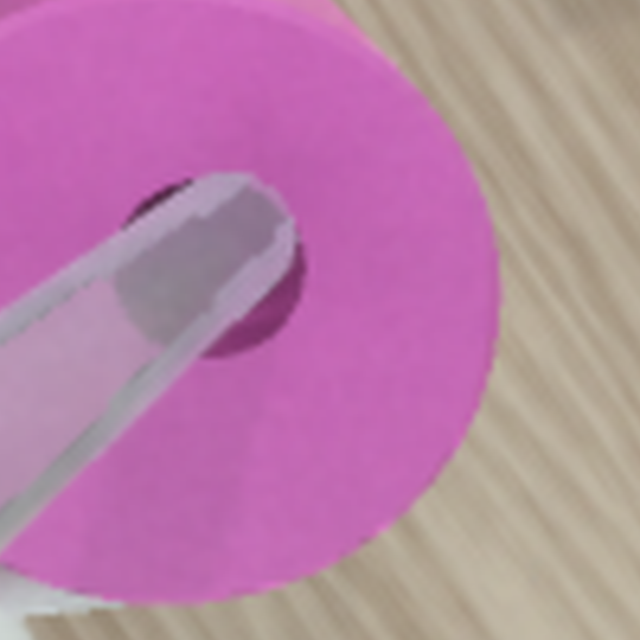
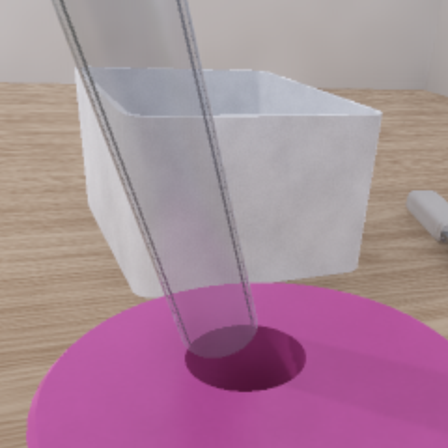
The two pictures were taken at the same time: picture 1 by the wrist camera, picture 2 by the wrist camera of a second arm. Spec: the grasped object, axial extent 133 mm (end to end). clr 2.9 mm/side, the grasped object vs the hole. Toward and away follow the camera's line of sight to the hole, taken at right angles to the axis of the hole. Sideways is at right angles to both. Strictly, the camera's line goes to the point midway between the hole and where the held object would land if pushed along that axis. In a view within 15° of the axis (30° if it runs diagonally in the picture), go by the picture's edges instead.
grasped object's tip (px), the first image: (231, 233)
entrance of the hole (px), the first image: (207, 269)
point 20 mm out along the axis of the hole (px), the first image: (233, 348)
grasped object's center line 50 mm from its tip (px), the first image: (41, 387)
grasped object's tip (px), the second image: (219, 327)
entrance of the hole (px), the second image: (245, 355)
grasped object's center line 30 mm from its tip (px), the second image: (157, 120)
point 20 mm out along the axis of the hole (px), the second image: (244, 211)
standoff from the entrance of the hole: 2.9 mm
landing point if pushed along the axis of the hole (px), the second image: (219, 345)
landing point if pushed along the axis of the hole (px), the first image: (227, 223)

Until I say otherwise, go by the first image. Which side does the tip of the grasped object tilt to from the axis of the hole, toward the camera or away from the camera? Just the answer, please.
away

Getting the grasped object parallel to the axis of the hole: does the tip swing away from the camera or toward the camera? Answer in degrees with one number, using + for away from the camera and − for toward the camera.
-11

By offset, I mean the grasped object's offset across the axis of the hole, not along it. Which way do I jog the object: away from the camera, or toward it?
away

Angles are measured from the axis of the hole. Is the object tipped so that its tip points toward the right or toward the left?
Its tip points toward the right.

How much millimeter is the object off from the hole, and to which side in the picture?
2.9 mm to the right

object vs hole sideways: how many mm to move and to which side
2.9 mm, left

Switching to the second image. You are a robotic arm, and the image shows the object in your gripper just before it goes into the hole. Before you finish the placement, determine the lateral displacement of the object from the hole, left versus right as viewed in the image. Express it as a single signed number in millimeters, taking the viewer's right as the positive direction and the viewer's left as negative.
-3.5 mm

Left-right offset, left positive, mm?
3.5 mm

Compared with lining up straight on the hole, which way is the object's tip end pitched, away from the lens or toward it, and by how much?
Away from the lens, 18°

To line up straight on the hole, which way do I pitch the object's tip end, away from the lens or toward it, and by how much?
Toward the lens, 18°
